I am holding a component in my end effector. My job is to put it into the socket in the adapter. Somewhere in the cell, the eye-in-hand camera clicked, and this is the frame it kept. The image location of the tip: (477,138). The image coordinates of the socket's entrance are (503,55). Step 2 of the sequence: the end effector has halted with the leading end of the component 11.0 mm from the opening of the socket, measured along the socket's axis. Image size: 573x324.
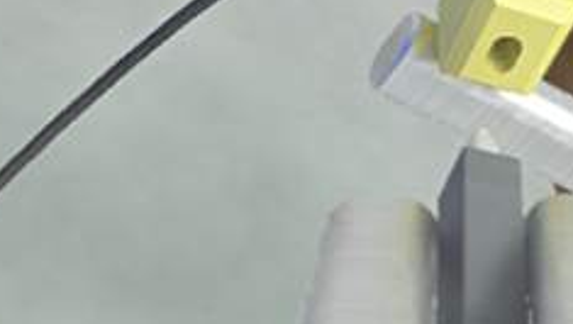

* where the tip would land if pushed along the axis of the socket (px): (474,81)
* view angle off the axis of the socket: 39.2°
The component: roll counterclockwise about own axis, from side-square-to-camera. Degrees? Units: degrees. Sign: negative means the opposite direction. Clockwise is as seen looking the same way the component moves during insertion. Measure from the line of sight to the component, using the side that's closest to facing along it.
-20.8
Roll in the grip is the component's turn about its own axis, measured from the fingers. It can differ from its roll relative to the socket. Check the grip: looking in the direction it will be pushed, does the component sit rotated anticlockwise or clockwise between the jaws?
It sits rotated clockwise between the jaws.
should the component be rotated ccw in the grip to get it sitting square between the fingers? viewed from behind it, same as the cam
yes
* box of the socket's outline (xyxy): [483, 36, 522, 73]
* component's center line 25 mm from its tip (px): (480,291)
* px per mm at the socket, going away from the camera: 6.0
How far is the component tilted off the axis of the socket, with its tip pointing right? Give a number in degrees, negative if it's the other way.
1.6
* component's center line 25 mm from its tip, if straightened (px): (486,293)
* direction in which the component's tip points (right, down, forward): [0.02, -0.74, 0.67]
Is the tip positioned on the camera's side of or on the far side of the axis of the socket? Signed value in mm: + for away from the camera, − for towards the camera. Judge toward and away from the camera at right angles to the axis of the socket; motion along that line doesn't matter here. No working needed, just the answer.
4.0
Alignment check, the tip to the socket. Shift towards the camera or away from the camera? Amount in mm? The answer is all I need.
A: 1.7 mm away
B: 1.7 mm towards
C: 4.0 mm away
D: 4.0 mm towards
D
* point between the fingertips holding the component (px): (480,228)
